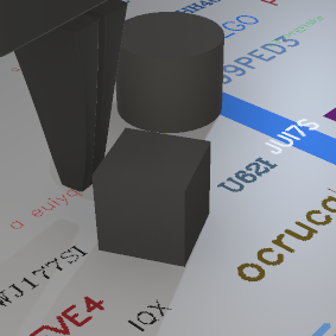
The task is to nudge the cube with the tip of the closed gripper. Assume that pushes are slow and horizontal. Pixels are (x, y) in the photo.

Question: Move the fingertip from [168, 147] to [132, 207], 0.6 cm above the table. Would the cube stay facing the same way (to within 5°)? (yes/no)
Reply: no

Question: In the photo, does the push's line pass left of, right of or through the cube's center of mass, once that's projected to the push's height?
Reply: Left of it

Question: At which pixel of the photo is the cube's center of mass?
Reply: [154, 195]

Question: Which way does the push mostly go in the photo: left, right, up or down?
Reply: down
